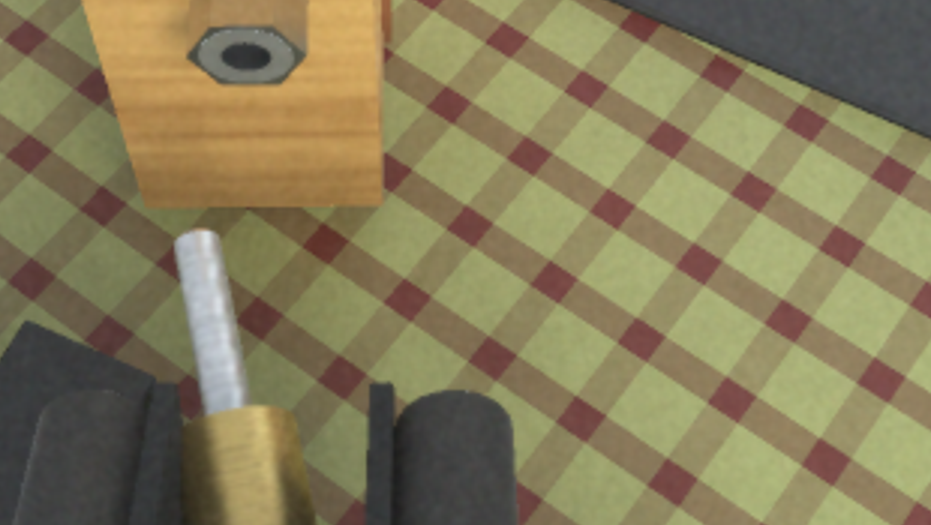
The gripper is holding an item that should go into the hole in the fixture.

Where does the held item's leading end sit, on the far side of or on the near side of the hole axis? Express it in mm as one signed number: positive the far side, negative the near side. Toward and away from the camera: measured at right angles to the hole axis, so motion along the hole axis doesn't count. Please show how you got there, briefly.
Tip at x=195, y=235, hole at x=246, y=56
Gap along the axis ≈ 13.7 mm
Pushed straight in, it lands at x=203, y=100
Its miss has a component of 46.6 px to the far side
Scale that way ≈ 6.21 px/mm
Offset = 46.6 / 6.21 = 7.5 mm
Answer: 7.5
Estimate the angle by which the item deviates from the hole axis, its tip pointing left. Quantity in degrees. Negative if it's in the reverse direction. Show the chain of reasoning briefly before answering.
Tip at x=195, y=235
20 mm back along its center line: x=236, y=454
If it were straight, that would be at x=181, y=457
The difference has a component of 54.7 px right
At about 12.58 px/mm, that's 54.7 / 12.58 = 4.3 mm
Its rear end leans asin(4.3 / 20) = 12° that way, so its tip points left
Answer: 12
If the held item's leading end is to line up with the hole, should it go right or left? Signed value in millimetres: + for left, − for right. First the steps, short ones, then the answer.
Tip at x=195, y=235, hole at x=246, y=56
Gap along the axis ≈ 13.7 mm
Pushed straight in, it lands at x=203, y=100
Its miss has a component of 39.8 px left
Scale that way ≈ 11.46 px/mm
Offset = 39.8 / 11.46 = 3.5 mm
Answer: -3.5
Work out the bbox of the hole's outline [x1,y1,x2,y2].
[221, 42, 271, 70]
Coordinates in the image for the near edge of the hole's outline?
x=247, y=42
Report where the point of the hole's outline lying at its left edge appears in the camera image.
x=221, y=54
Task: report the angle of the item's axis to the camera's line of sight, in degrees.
64°
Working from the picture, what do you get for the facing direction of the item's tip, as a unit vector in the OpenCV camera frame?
[-0.23, -0.87, 0.44]
